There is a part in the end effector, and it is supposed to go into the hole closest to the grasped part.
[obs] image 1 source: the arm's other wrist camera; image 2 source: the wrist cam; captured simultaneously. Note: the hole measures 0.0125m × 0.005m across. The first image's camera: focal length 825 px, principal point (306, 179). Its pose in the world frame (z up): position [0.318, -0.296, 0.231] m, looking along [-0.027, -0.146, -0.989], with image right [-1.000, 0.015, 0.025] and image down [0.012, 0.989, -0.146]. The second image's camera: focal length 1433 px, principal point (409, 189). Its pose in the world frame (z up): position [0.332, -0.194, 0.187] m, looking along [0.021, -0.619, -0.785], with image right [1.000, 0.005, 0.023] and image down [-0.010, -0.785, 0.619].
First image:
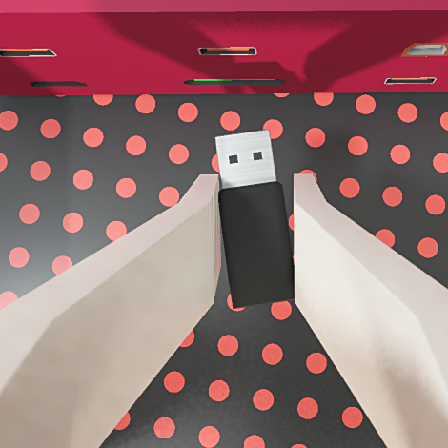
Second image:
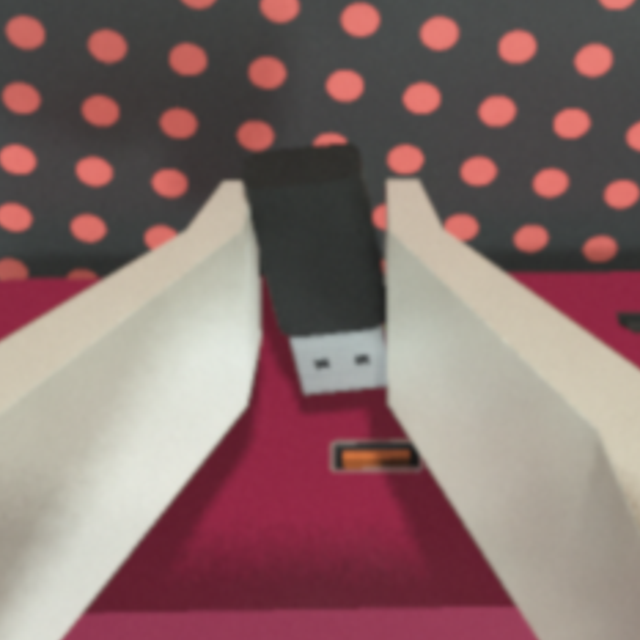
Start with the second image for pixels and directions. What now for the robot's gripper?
Swing the part's back end 8° right and 2° away from the camera, pivoting on its tip. Move the part 3.7 mm right and 4.2 mm away from the camera. Then guide it straight in.
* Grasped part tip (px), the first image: (242, 134)
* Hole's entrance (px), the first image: (227, 51)
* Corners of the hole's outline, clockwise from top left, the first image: (199, 48), (254, 47), (255, 54), (201, 54)
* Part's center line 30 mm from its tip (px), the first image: (261, 269)
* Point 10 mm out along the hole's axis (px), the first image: (227, 93)
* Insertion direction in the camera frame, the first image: [-0.02, -0.99, 0.15]
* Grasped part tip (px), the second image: (348, 377)
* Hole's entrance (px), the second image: (376, 455)
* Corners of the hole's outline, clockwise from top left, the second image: (333, 443), (419, 442), (420, 468), (333, 469)
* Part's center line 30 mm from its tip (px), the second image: (311, 211)
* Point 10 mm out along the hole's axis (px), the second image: (376, 408)
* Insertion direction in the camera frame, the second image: [-0.01, 0.79, 0.62]
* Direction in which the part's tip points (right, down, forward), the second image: [0.12, 0.75, 0.65]
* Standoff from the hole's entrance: 20.5 mm
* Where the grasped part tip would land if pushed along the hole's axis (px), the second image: (351, 478)
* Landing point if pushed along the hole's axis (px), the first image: (242, 45)
